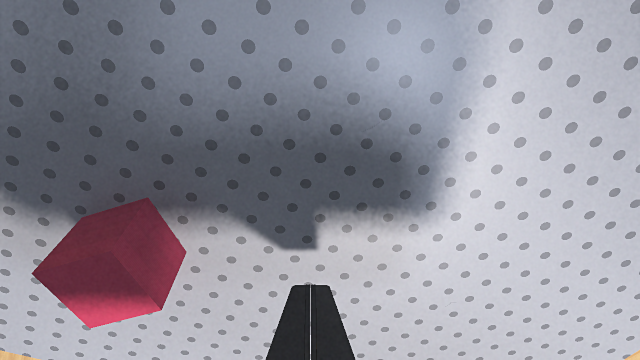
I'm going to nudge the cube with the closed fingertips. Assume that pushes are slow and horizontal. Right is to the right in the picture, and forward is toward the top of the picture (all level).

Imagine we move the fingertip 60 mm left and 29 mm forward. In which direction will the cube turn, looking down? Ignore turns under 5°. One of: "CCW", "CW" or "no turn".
CCW

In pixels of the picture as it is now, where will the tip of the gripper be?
(97, 224)

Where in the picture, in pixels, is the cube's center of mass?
(119, 261)

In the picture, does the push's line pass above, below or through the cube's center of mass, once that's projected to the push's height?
Above it

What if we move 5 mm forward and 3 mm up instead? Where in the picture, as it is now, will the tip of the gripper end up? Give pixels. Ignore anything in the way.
(310, 288)

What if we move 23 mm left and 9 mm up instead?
(235, 316)
